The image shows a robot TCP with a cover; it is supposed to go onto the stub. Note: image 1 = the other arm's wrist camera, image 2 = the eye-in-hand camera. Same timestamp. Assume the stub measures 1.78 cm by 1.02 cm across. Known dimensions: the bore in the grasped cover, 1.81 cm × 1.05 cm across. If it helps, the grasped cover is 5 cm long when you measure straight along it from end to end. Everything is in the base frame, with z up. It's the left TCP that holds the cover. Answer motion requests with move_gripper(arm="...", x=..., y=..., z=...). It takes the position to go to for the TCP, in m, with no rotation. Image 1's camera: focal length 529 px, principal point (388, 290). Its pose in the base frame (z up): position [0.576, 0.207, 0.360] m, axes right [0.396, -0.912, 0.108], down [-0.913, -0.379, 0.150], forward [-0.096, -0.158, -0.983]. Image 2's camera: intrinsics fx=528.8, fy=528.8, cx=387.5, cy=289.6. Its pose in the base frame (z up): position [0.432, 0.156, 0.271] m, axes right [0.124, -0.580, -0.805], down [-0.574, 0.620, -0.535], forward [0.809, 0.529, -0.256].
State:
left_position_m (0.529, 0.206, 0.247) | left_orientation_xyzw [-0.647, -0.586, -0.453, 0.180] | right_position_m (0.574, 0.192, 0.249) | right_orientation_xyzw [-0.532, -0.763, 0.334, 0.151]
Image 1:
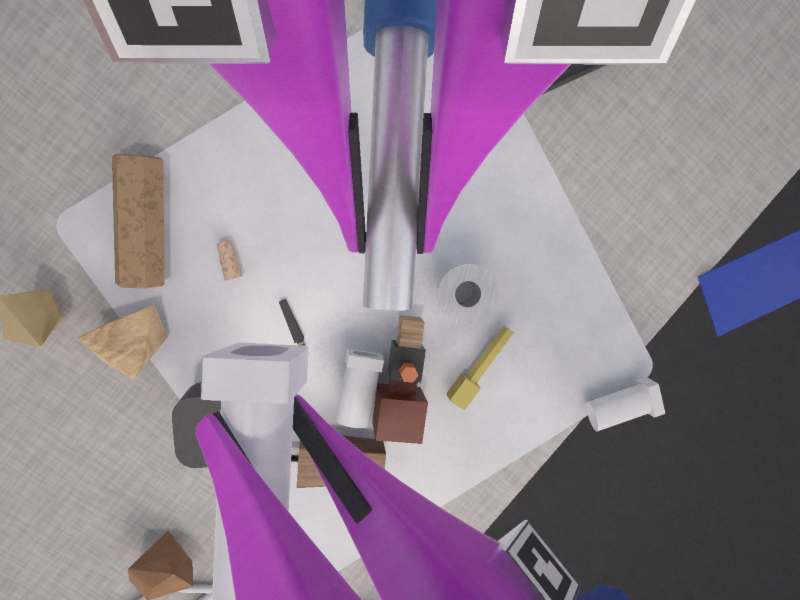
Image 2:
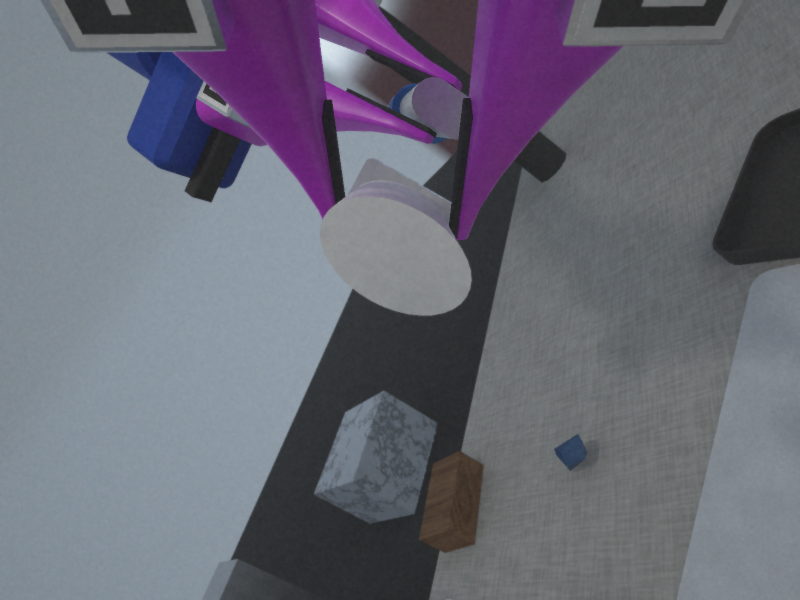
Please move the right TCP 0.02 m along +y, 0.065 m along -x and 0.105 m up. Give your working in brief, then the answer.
Now at (0.574, 0.192, 0.249)
Move by (-0.065, 0.020, 0.105)
x: 0.574 - 0.065 = 0.509
y: 0.192 + 0.020 = 0.212
z: 0.249 + 0.105 = 0.354
=> move_gripper(arm="right", x=0.509, y=0.212, z=0.354)
